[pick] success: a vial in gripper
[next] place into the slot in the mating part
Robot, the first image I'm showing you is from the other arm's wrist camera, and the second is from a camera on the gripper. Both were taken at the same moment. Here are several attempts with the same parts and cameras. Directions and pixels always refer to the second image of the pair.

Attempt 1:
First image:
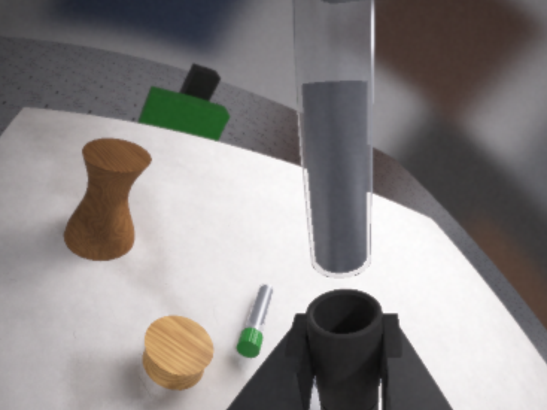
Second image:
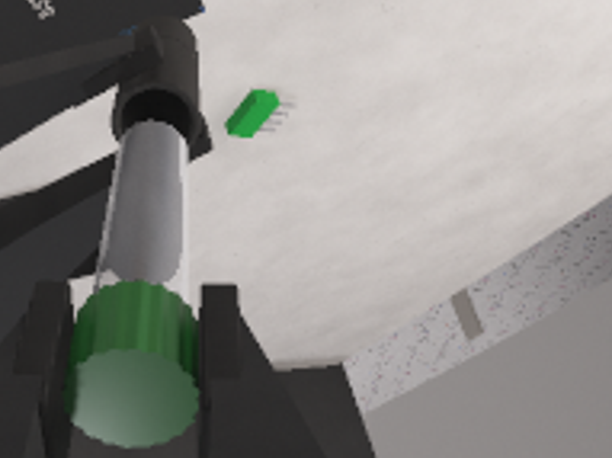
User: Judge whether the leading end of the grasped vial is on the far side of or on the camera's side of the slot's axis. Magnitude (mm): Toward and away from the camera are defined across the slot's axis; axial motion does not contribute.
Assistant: 0.0 mm
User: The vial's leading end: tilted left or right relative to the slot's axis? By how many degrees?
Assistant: 0.0°
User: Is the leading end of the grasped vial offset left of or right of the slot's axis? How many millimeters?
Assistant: 0.0 mm
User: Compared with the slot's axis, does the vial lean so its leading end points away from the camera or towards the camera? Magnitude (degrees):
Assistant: 0.0°
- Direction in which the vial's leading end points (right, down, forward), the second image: [0.02, -0.65, 0.76]
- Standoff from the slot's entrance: 14.5 mm

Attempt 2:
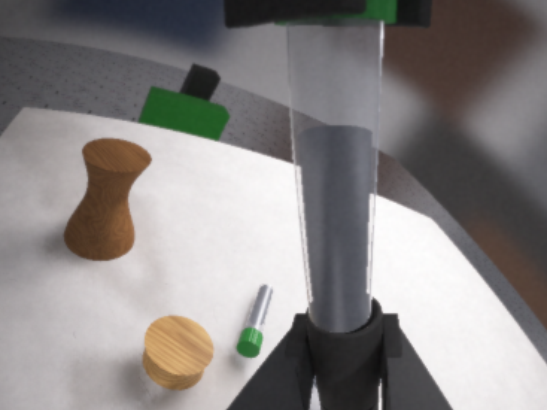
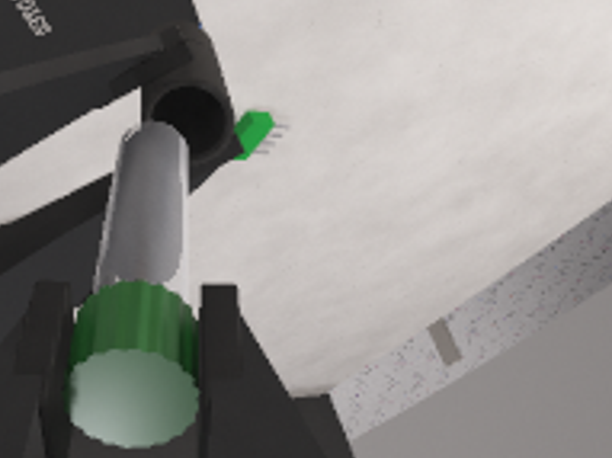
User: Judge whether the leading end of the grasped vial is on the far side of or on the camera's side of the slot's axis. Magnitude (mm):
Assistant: Far side, 3.2 mm
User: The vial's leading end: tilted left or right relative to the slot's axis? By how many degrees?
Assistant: Right, 2.7°
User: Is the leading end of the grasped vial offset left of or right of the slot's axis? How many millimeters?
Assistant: Left, 7.8 mm
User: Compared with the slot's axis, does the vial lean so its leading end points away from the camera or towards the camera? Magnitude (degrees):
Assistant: Towards, 2.7°
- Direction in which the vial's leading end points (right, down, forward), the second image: [0.02, -0.65, 0.76]
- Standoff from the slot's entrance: 6.2 mm

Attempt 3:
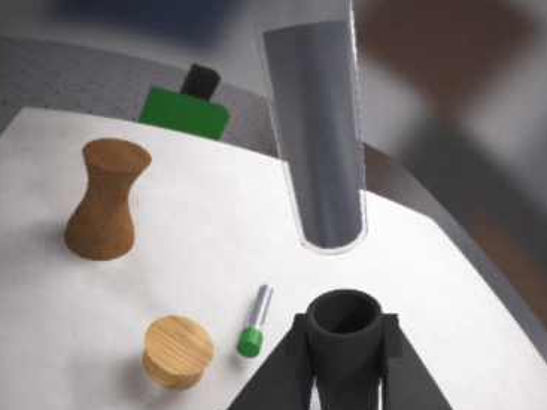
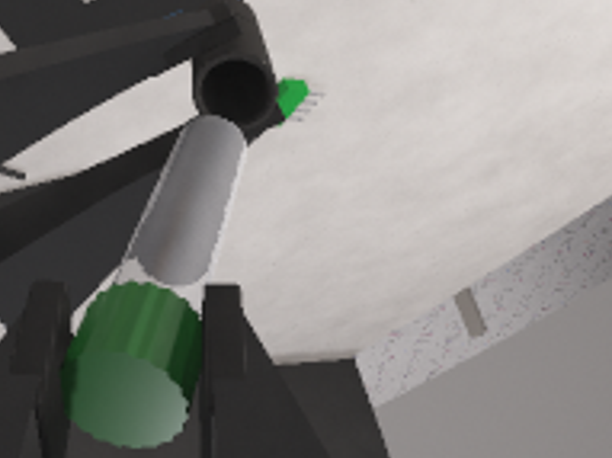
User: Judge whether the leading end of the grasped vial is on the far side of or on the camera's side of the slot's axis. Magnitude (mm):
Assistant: Far side, 1.4 mm
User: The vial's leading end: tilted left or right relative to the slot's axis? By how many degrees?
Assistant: Right, 10.8°
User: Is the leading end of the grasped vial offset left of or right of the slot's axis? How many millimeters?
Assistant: Left, 6.2 mm
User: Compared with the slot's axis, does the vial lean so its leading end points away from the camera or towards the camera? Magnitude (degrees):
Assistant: Towards, 0.3°
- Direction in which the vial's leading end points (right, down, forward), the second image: [0.21, -0.66, 0.72]
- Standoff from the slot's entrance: 25.3 mm

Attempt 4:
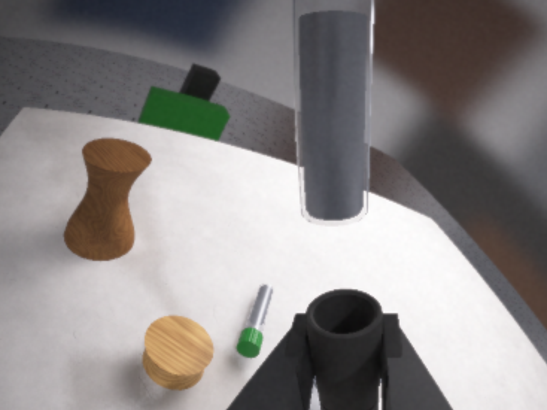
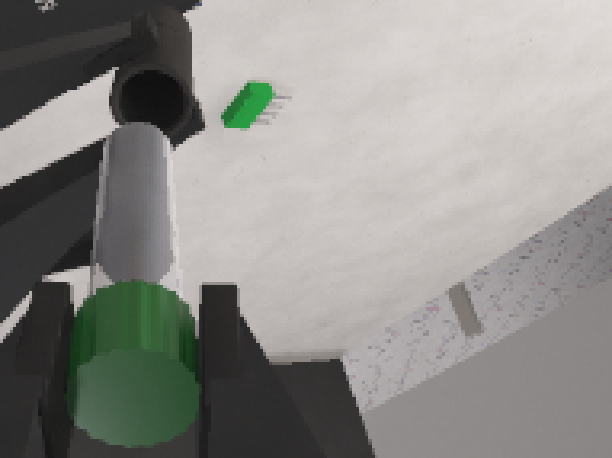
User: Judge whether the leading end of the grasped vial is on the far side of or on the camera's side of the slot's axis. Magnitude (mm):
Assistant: Far side, 0.2 mm
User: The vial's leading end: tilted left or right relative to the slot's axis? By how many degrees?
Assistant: Left, 2.8°
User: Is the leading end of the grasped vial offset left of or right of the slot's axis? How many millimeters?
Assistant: Left, 1.8 mm
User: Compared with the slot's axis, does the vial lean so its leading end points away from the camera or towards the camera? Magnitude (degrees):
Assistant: Away, 0.6°
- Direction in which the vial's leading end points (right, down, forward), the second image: [-0.03, -0.64, 0.76]
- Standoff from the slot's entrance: 27.9 mm
